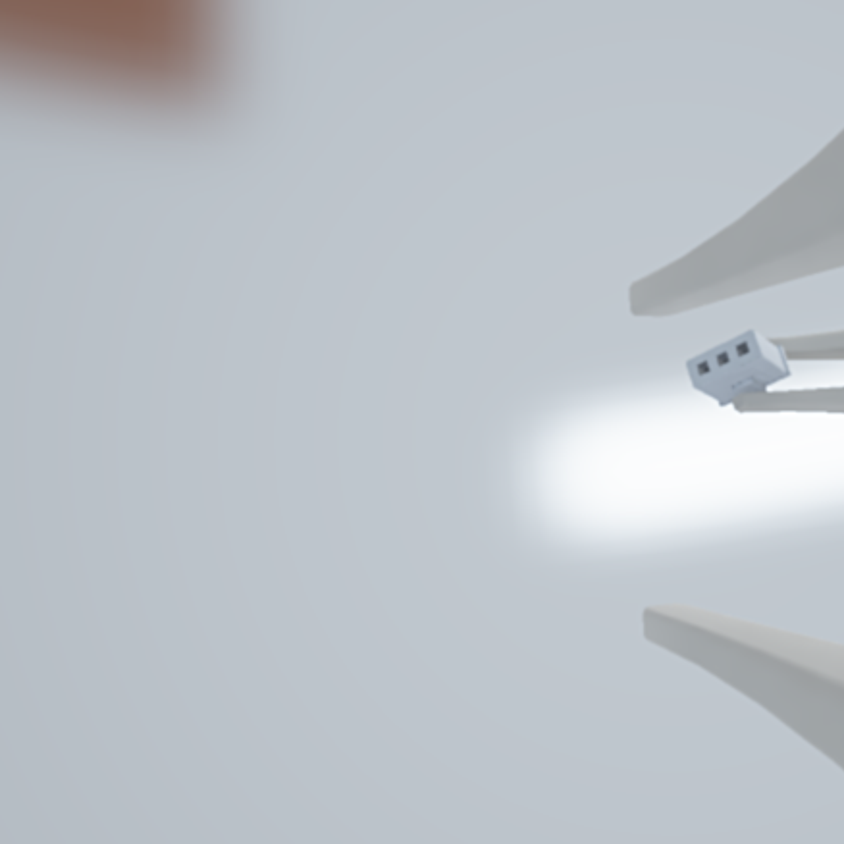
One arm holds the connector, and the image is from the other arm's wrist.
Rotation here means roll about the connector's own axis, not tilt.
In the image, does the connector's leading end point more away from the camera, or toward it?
Toward

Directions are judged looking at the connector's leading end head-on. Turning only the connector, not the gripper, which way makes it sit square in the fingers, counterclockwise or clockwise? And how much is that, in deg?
Clockwise, 8°
